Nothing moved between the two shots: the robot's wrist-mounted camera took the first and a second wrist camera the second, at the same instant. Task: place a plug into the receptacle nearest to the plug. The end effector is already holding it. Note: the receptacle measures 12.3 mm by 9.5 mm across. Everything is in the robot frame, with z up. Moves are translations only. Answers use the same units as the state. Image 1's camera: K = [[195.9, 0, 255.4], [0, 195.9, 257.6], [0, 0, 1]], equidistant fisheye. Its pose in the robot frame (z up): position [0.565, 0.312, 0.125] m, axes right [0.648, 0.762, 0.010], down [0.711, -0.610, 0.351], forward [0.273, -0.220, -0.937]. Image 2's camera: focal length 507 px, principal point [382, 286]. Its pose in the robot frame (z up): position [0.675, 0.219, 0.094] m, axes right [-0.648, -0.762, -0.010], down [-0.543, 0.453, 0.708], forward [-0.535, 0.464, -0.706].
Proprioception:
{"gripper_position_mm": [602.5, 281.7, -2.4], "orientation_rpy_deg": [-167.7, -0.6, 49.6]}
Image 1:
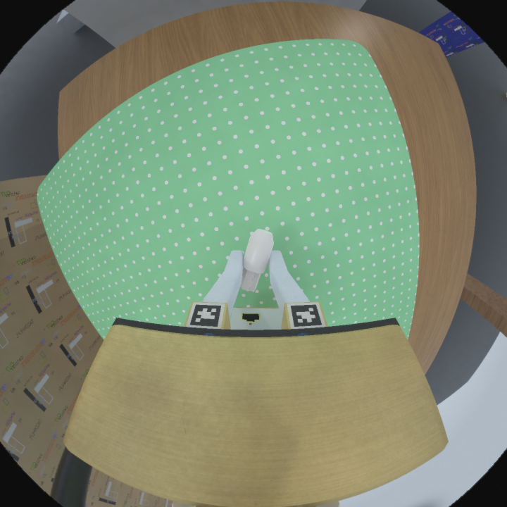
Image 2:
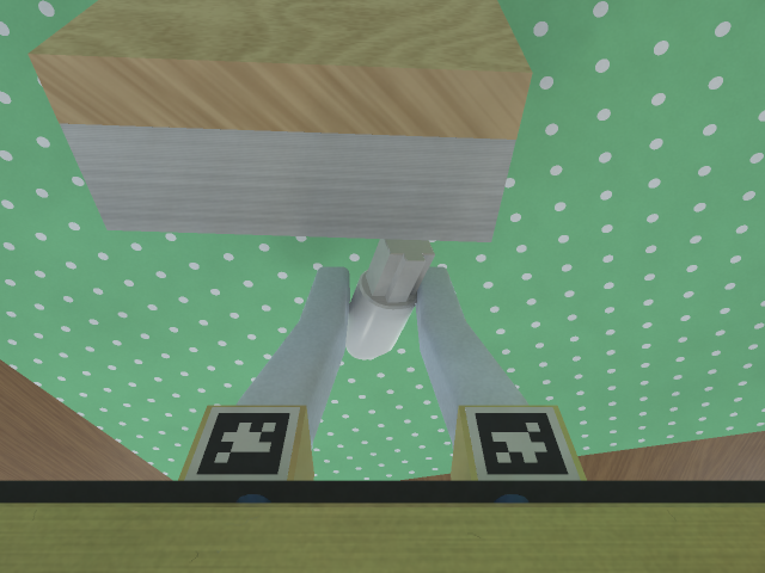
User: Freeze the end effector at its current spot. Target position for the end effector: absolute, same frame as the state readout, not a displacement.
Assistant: [602.5, 281.7, -2.4]
